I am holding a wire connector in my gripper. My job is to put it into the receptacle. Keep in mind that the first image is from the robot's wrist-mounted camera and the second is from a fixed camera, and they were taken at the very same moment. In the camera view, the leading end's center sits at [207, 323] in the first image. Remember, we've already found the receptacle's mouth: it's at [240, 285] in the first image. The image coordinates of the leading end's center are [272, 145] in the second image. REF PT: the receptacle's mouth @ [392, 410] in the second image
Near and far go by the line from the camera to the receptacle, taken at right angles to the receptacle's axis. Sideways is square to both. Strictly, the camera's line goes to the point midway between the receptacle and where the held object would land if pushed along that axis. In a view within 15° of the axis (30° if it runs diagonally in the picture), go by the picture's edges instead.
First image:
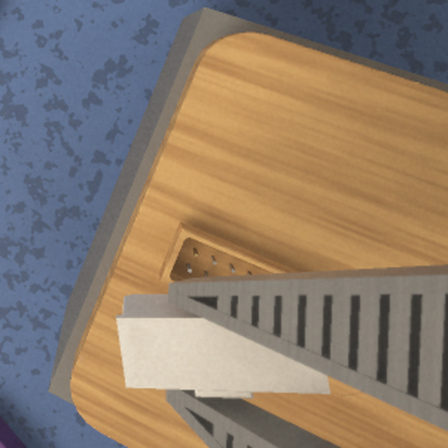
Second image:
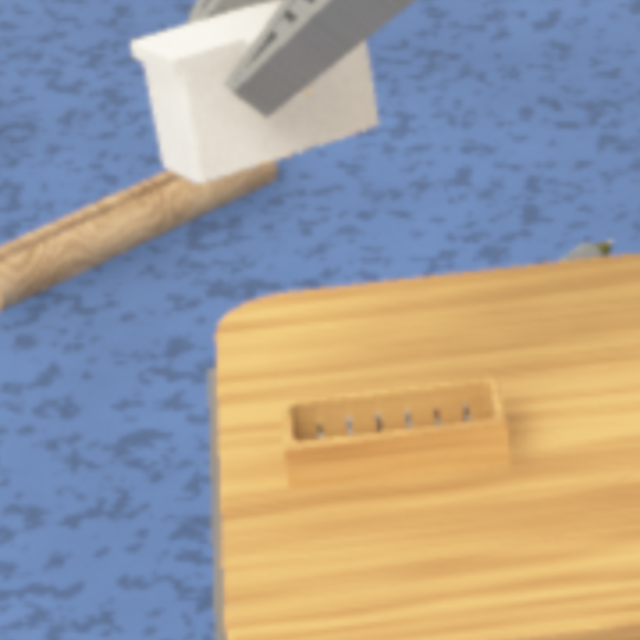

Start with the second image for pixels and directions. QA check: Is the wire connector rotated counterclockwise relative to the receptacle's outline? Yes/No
Yes
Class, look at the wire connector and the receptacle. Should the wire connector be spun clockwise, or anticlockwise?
clockwise
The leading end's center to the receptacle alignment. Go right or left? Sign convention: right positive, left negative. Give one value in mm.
+12
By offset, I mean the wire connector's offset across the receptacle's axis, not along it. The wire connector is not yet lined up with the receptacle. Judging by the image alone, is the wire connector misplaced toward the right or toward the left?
Toward the left
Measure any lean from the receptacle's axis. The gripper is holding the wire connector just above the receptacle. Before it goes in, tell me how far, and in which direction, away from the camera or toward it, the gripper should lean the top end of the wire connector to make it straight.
4 degrees, toward the camera
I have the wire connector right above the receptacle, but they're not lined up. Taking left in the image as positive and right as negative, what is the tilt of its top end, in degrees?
2°
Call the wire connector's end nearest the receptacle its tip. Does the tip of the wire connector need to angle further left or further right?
Further left
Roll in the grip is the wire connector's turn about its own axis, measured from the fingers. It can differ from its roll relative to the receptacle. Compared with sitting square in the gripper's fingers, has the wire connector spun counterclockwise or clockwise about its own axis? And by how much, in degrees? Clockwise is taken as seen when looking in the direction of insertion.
Counterclockwise, 9°
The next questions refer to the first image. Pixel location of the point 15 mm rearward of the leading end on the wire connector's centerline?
[216, 349]
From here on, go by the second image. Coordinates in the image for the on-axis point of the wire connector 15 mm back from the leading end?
[253, 39]
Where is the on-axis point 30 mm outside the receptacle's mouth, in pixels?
[369, 218]
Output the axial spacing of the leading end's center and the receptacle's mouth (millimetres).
42 mm
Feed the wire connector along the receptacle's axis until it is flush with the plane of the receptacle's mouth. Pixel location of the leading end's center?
[309, 419]
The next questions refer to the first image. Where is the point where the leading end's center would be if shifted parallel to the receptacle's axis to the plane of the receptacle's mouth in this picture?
[188, 260]
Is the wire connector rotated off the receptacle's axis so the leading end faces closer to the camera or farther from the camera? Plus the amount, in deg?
Farther, 4°
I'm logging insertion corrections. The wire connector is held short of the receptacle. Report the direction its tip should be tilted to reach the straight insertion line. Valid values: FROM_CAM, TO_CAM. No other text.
TO_CAM
